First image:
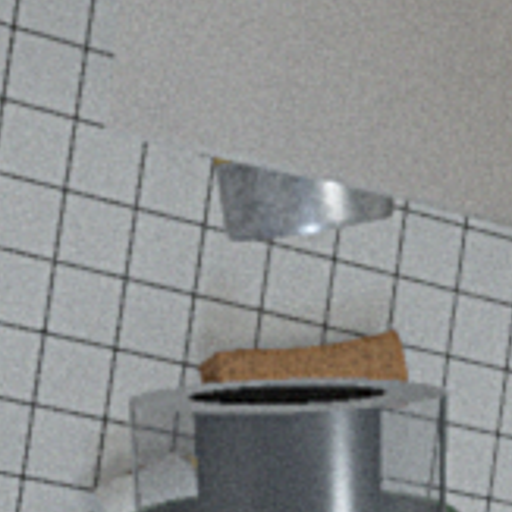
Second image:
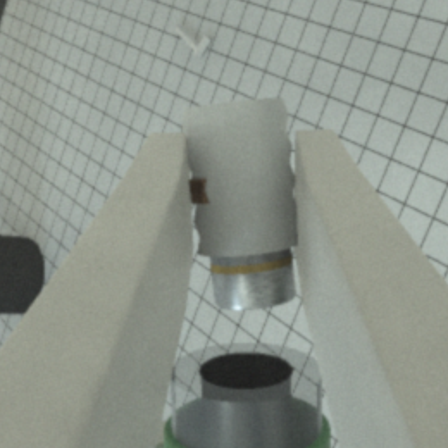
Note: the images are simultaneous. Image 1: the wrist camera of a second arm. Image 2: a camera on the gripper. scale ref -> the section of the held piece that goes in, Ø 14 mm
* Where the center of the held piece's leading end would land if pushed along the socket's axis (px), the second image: [256, 373]

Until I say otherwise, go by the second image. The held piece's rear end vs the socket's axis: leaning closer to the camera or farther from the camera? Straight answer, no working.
Farther
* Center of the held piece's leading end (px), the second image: [255, 300]

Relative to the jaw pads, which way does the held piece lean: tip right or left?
Right
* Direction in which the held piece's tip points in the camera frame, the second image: [0.11, 0.99, 0.09]
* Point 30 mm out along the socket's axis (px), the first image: [277, 2]
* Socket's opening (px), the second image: [245, 369]

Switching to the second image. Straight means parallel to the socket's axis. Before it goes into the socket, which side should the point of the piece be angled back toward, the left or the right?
It should be angled back toward the left.

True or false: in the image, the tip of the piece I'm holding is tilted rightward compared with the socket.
True
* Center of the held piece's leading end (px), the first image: [311, 228]
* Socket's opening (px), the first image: [287, 394]

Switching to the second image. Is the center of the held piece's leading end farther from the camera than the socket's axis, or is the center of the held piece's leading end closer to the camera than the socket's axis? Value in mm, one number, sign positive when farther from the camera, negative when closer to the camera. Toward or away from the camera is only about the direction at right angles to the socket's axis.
-1.7

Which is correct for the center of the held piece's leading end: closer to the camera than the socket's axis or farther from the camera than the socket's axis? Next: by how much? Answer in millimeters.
1.7 mm closer
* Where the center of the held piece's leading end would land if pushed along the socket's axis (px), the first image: [314, 392]
